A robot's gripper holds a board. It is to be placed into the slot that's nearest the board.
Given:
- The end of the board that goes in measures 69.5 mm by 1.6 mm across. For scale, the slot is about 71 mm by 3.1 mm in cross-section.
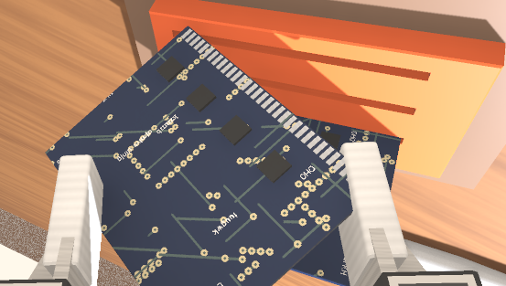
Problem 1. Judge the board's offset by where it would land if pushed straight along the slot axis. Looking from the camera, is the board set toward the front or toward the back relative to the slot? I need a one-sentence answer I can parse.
It is set toward the front.
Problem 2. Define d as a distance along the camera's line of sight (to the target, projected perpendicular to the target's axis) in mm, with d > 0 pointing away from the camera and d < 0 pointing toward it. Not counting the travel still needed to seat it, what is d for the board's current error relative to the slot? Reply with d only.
-2.7
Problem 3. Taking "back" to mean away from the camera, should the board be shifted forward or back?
back
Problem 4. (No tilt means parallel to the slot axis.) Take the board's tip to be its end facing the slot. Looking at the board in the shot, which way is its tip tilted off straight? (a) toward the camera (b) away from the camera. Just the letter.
a
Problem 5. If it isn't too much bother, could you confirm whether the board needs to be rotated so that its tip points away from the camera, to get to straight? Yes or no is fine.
Yes
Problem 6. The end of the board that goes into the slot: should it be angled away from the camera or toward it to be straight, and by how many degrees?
Away from the camera, 23°
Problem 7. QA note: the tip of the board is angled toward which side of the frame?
Right
